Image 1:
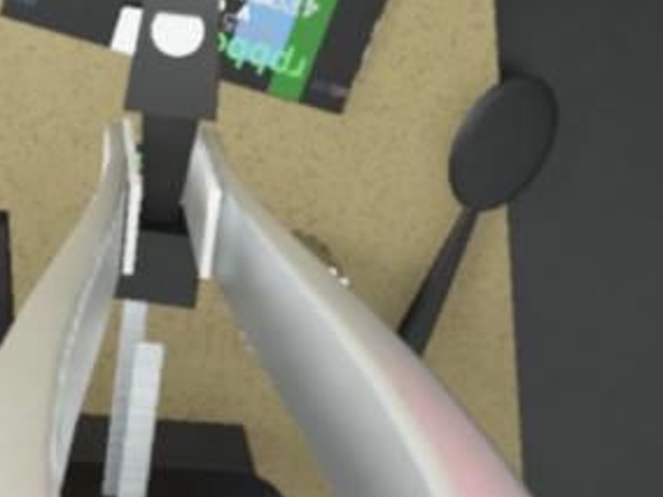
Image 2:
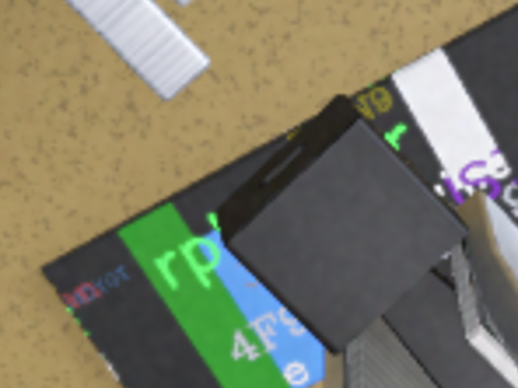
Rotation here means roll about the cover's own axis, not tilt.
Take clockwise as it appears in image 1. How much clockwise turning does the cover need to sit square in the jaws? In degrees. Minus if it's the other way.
-9.3

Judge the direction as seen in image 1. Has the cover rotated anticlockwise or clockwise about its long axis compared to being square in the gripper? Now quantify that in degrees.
clockwise, 9.3 degrees
